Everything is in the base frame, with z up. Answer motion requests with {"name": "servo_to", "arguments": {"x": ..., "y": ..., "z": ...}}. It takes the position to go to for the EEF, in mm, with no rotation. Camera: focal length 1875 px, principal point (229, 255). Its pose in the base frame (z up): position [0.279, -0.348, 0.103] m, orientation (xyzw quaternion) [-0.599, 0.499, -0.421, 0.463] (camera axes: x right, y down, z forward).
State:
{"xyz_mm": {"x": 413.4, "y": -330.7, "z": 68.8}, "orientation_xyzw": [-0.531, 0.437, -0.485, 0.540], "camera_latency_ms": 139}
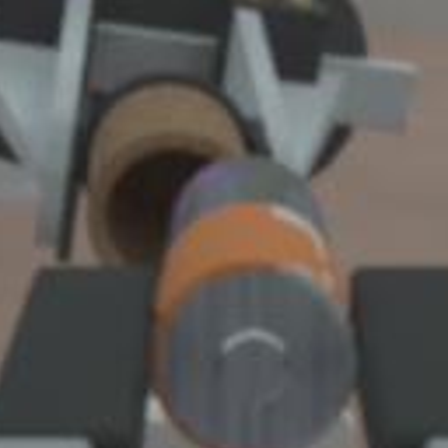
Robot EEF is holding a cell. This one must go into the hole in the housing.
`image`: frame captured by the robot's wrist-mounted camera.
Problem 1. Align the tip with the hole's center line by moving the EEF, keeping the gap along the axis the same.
{"name": "servo_to", "arguments": {"x": 412.3, "y": -324.6, "z": 63.9}}

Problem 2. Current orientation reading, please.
[-0.531, 0.437, -0.485, 0.540]
